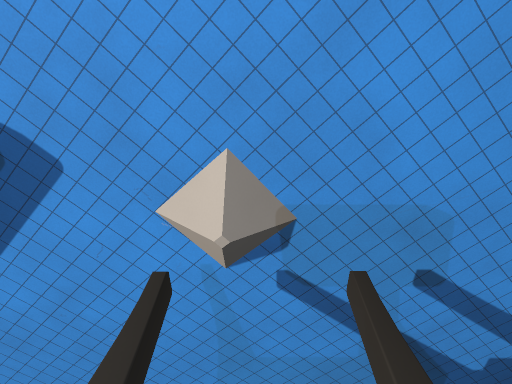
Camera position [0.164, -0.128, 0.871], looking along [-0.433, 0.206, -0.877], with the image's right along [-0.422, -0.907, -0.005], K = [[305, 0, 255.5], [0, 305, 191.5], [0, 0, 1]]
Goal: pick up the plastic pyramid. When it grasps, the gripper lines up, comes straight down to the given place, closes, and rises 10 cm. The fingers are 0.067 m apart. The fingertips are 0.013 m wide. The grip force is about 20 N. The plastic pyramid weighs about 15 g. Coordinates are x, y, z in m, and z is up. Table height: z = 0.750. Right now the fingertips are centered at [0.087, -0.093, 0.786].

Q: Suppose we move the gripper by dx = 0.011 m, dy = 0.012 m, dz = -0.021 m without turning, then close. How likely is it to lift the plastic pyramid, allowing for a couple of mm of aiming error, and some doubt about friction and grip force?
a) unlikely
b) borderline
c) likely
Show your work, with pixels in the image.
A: Open fingertips: [145, 237] and [300, 236]
Their height above the table: 0.015 m
Way in: clear.
The fingers overlap it by 0.005 m from their tips.
They meet a corner or a slope.
That's too steep for friction to hold.
Answer: a

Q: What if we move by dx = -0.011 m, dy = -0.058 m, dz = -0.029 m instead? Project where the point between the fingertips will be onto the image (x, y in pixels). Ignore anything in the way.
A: [388, 208]
